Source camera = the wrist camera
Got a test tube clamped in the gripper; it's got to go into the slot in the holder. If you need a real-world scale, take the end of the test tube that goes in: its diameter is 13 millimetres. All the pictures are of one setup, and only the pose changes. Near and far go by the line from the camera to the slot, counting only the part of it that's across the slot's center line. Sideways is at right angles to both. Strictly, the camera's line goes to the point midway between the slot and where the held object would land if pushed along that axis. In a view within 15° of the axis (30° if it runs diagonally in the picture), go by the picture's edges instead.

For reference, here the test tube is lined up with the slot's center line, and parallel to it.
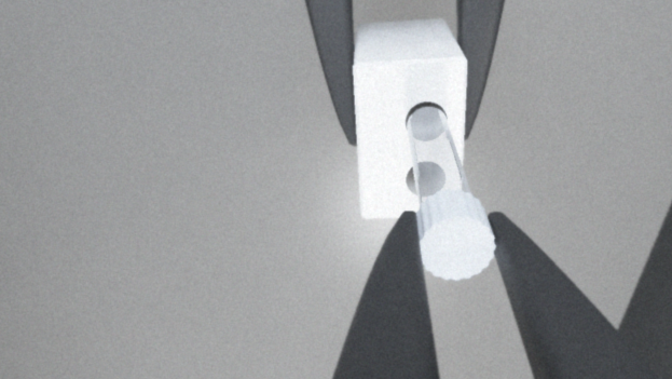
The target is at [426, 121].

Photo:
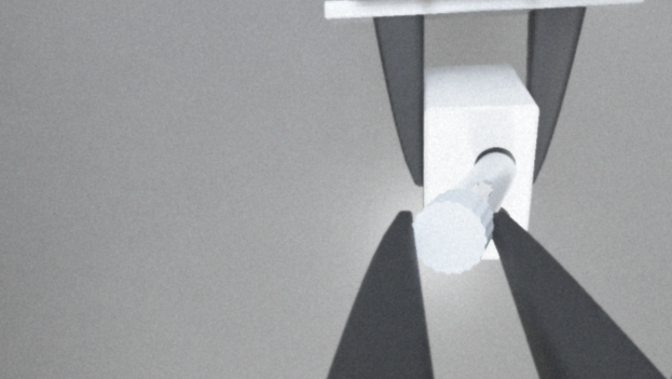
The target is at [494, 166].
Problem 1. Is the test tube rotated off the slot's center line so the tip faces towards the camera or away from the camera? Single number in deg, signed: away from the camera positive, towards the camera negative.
16

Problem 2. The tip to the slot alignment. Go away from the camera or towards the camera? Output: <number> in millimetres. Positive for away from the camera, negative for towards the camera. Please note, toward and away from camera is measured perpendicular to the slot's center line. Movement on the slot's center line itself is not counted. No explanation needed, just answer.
0.0
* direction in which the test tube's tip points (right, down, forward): [0.39, -0.26, 0.88]

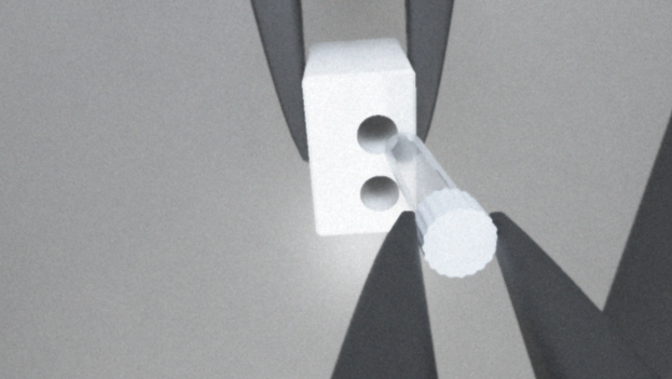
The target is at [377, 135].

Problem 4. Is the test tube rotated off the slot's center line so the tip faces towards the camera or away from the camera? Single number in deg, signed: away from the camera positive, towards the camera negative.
3

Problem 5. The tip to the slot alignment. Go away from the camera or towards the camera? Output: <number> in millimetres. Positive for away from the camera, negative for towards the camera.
-7.2
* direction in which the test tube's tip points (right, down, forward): [-0.06, -0.38, 0.92]

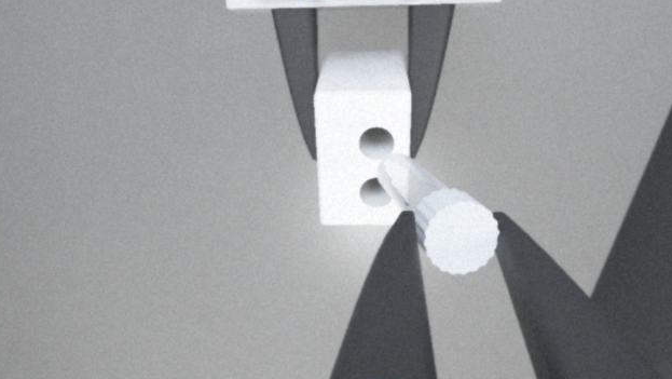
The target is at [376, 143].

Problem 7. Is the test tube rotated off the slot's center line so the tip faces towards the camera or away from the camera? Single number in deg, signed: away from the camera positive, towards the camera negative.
14

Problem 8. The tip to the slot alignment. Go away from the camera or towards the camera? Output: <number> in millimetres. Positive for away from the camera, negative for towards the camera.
2.2
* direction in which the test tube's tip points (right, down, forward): [-0.09, -0.27, 0.96]

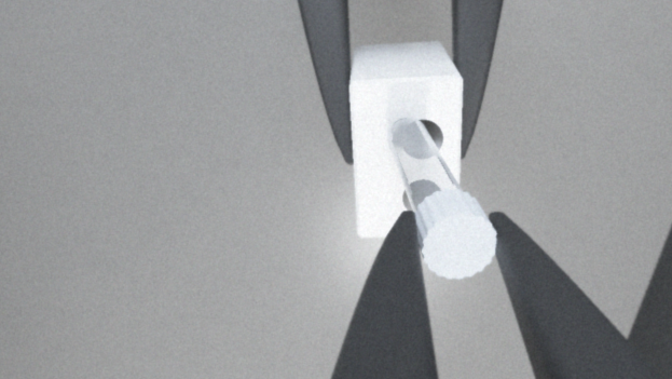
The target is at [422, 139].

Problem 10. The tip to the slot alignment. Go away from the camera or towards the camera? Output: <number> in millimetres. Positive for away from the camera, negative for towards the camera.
2.8
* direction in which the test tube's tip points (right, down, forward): [-0.05, -0.45, 0.89]

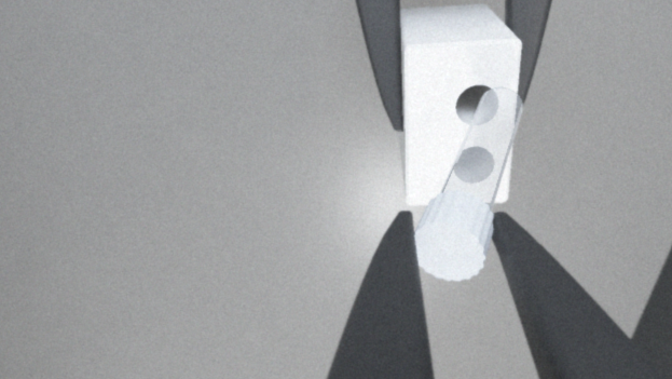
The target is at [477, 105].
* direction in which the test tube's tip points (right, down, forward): [0.37, -0.58, 0.73]

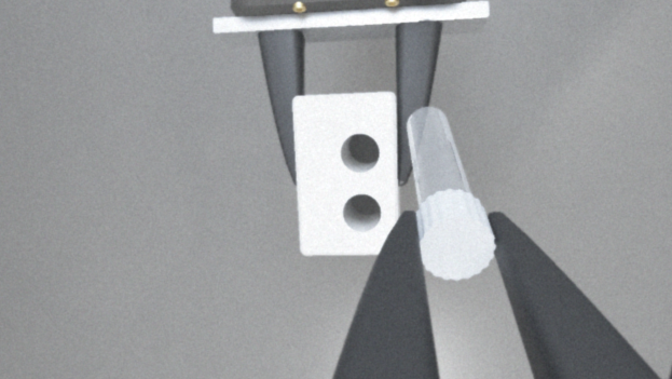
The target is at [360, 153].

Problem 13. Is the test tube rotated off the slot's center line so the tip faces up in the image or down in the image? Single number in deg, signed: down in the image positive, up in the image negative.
-19

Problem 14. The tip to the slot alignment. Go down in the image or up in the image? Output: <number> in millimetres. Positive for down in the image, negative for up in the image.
10.1
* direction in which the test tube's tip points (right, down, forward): [0.05, -0.50, 0.86]

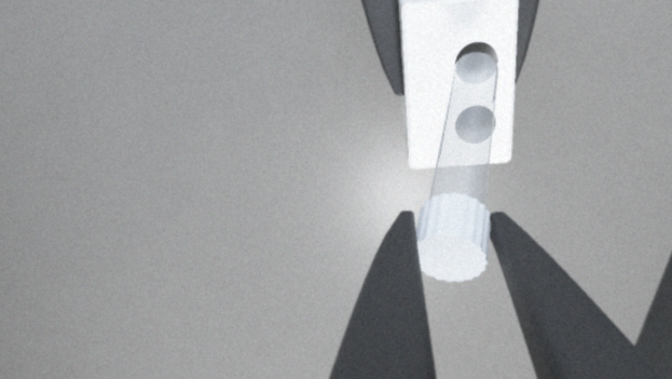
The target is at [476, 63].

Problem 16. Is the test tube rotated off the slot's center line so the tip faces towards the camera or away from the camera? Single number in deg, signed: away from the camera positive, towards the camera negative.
-9

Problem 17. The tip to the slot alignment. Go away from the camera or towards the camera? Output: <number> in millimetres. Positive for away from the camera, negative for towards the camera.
3.1
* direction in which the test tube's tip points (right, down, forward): [0.24, -0.73, 0.64]
